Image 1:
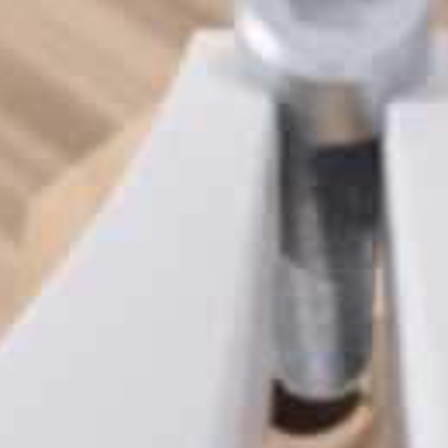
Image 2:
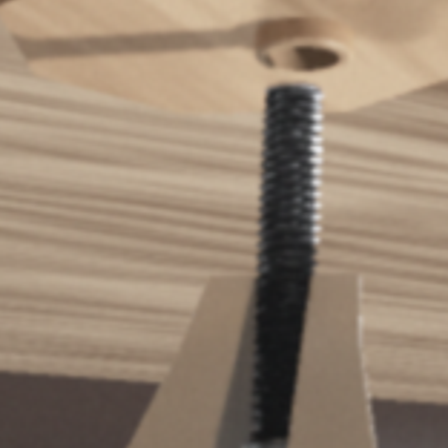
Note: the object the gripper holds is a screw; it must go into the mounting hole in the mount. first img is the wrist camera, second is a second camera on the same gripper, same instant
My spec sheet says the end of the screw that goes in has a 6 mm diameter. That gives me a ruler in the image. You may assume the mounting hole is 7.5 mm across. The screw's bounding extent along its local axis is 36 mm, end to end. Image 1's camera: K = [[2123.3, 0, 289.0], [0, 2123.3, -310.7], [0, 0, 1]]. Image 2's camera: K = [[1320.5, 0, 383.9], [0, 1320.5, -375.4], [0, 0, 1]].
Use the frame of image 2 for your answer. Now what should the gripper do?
Tilt the screw's tail end 2 deg closer to the camera, pivoting on its tip. Shift the screw 0.9 mm right. Then guide it straight in.

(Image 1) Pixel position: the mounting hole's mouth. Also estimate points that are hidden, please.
[304, 374]

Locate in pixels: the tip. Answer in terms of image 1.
[320, 351]

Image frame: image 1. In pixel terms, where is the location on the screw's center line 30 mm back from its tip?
[333, 57]

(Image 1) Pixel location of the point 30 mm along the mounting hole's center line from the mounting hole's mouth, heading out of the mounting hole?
[301, 111]

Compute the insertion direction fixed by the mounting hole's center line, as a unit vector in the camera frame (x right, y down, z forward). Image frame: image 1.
[0.01, 0.66, 0.75]

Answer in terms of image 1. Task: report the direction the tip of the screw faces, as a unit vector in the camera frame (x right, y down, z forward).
[-0.01, 0.69, 0.73]

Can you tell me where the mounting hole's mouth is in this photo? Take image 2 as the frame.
[303, 59]

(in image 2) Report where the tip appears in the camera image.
[293, 89]

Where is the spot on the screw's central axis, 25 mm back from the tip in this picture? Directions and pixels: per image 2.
[282, 379]

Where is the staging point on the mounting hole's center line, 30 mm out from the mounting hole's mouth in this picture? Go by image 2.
[296, 404]

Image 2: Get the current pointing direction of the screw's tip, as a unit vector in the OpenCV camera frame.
[0.00, -0.82, 0.57]

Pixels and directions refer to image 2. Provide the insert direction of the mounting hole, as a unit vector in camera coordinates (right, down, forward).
[-0.02, -0.80, 0.60]

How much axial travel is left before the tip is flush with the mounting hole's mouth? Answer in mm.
2.9 mm

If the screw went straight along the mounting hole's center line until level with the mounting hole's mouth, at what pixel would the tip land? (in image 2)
[294, 59]

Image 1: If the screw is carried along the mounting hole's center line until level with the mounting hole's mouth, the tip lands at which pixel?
[320, 373]
